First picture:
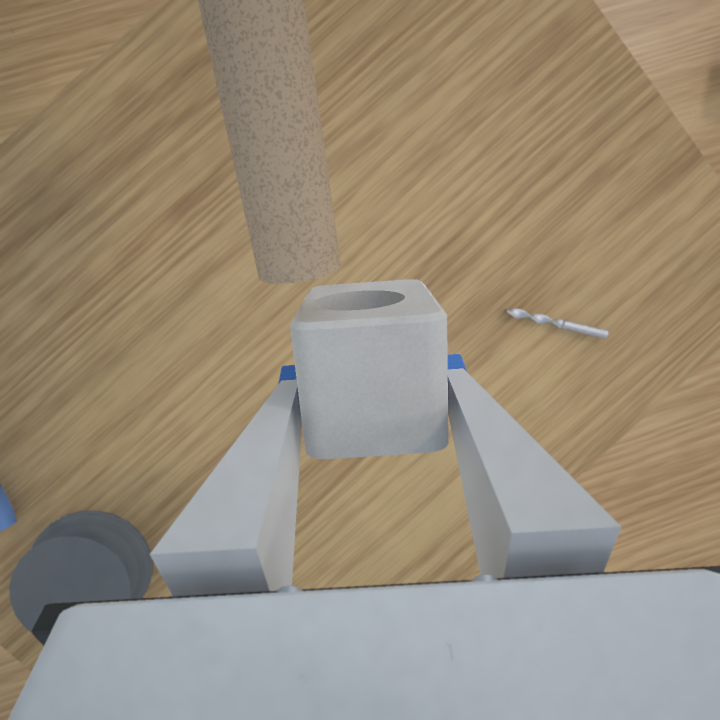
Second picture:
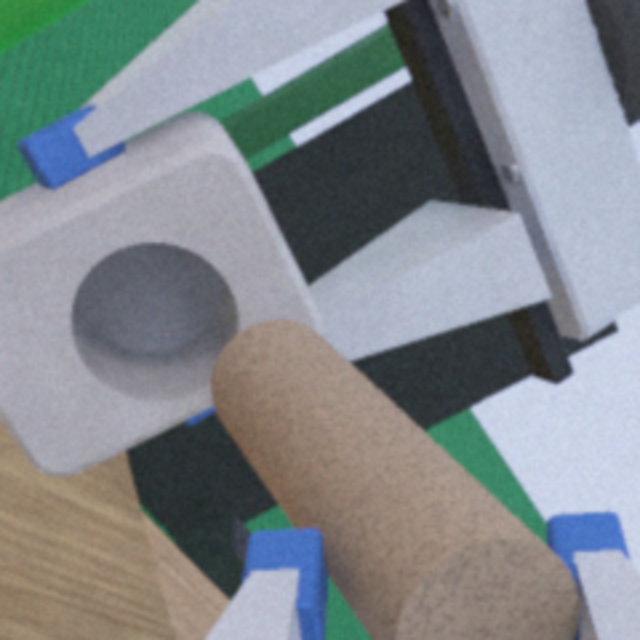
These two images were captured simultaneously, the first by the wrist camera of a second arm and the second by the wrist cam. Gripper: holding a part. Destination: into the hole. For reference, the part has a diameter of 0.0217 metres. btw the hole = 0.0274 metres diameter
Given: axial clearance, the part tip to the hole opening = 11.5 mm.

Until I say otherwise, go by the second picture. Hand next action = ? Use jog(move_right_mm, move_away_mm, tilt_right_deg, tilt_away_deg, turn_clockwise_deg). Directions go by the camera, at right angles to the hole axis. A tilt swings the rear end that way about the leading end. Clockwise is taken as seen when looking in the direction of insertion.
jog(-15.9, -11.6, -7, -1, 0)
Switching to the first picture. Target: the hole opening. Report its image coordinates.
(358, 299)
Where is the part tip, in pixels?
(300, 270)
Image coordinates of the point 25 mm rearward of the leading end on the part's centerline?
(281, 168)
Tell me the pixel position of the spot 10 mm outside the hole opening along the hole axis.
(356, 265)
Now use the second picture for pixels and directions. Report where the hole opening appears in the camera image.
(156, 324)
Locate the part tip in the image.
(276, 383)
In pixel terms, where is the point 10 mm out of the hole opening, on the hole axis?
(159, 341)
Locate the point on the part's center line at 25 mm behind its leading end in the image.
(320, 435)
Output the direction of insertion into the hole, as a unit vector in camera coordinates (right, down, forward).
[-0.26, -0.41, 0.88]
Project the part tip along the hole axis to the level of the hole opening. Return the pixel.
(267, 362)
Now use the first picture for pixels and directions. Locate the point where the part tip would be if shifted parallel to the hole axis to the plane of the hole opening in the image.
(304, 313)
